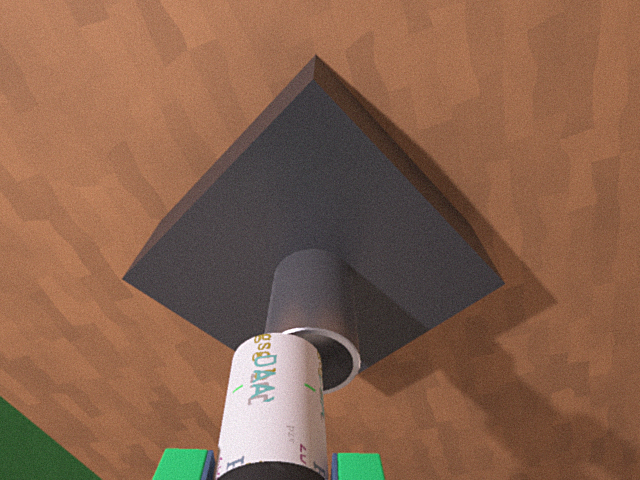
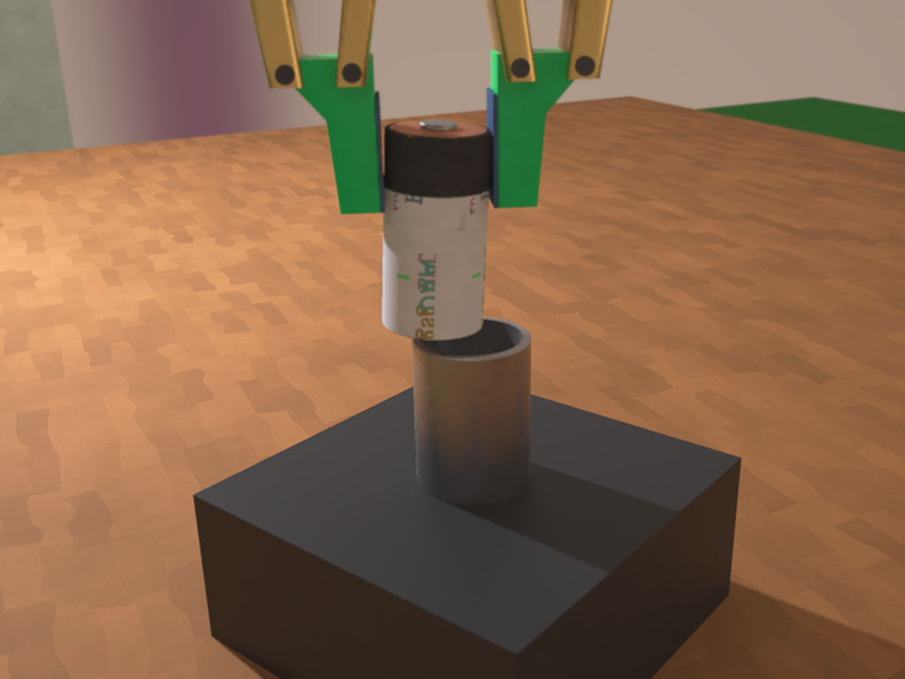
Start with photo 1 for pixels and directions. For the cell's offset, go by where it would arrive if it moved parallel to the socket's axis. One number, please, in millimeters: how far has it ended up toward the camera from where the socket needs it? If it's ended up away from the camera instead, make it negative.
+3.0 mm
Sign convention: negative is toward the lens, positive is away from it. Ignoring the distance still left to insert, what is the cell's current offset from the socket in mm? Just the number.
-3.0
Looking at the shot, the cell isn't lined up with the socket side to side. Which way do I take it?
Right
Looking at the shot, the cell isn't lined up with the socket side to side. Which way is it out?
Left
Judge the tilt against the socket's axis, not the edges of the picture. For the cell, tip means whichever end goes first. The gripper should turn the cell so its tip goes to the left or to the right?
So the tip goes to the right.
